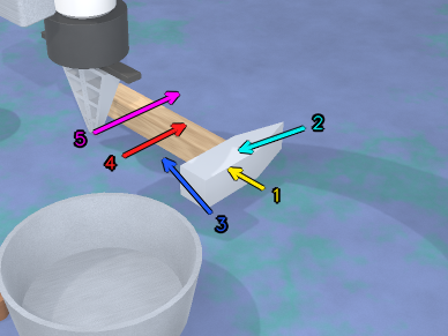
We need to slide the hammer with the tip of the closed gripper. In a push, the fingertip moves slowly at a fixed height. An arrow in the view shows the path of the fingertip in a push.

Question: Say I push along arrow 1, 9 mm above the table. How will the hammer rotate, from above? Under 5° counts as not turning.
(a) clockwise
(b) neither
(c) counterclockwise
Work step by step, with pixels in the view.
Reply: The push goes from (262, 188) to (230, 169).
In the view, it goes mostly left.
The center of mass is at (224, 161). Projected to the push's height, it's at (224, 166).
The push's line passes through the center of mass.
Pushing left, through the center of mass, slides it with almost no turn.
Answer: b
